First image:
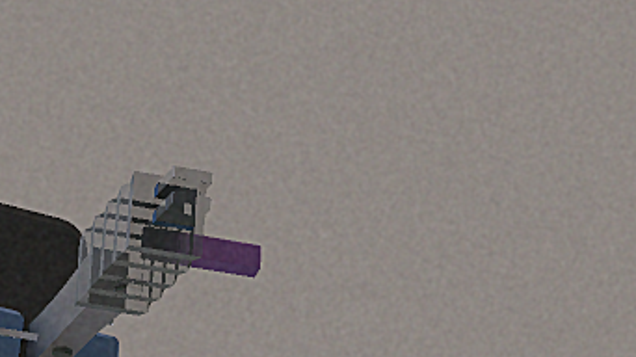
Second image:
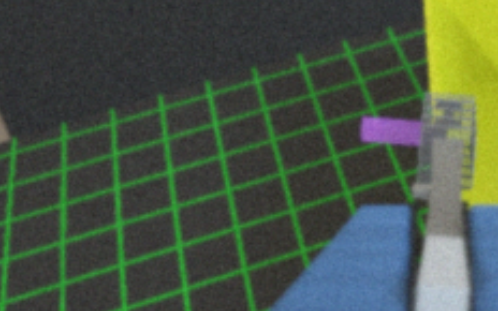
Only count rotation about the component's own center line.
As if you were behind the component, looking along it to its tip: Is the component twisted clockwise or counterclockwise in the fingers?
Clockwise
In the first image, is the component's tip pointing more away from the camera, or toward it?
Toward
